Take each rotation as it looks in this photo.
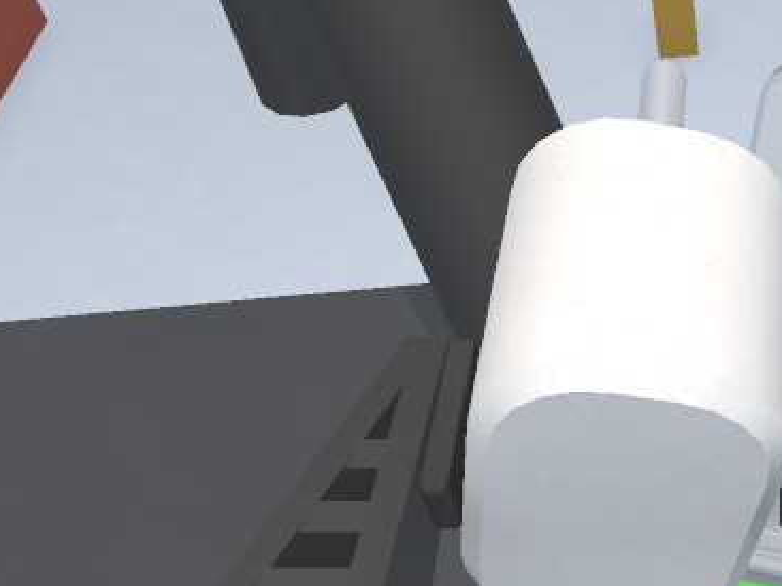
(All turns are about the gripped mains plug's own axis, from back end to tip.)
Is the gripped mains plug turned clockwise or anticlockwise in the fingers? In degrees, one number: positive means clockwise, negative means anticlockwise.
13
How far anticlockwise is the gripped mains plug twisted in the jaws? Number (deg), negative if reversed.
-13
